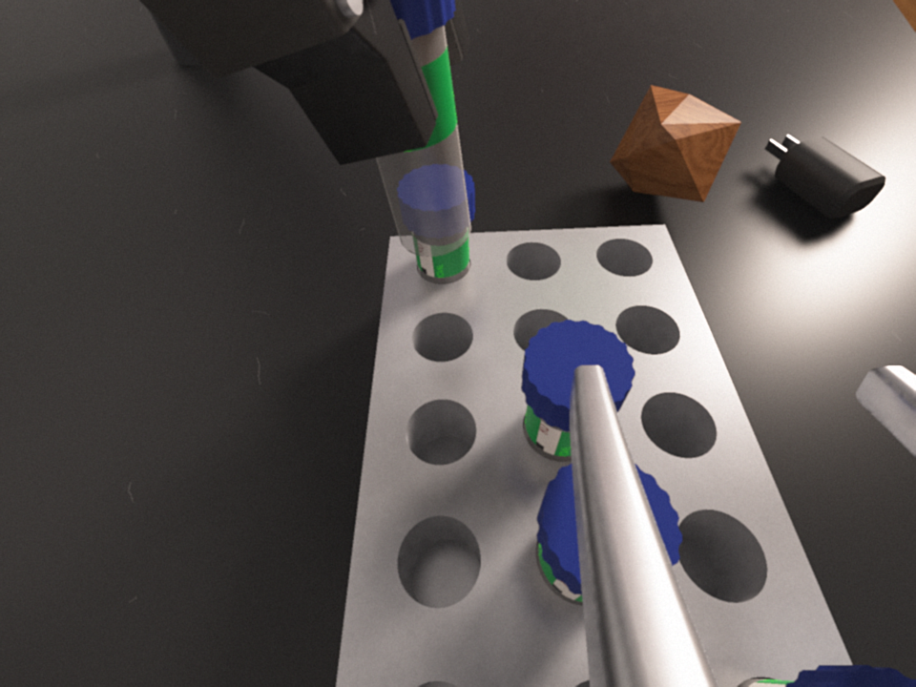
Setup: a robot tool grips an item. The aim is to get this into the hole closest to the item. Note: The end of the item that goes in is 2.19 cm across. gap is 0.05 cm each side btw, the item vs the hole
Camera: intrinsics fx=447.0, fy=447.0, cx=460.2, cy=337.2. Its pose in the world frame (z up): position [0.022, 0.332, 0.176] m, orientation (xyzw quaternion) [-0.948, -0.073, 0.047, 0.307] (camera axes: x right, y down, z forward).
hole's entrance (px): (442, 336)
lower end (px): (435, 234)
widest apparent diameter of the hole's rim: 61 px
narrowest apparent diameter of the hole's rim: 49 px
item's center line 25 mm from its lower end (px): (419, 159)
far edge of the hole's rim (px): (439, 312)
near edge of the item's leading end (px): (438, 255)
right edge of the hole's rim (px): (472, 332)
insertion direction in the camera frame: [0.05, 0.59, 0.81]
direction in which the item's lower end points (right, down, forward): [0.12, 0.60, 0.79]
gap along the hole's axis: 42 mm
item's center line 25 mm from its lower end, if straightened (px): (427, 160)
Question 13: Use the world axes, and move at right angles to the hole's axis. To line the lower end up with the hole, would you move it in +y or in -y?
-y
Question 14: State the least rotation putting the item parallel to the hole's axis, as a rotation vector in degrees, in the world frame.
[0, 5, 0]
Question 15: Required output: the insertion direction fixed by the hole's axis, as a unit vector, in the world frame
[0.00, 0.00, -1.00]
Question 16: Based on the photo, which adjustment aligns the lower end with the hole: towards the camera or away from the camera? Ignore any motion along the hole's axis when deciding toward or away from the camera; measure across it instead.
towards
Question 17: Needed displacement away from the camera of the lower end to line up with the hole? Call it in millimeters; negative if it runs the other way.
-8
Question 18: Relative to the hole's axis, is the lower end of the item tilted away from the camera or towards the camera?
towards
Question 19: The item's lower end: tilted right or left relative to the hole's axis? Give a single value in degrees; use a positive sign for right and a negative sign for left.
4
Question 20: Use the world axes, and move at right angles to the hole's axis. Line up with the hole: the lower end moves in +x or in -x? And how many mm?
0 mm
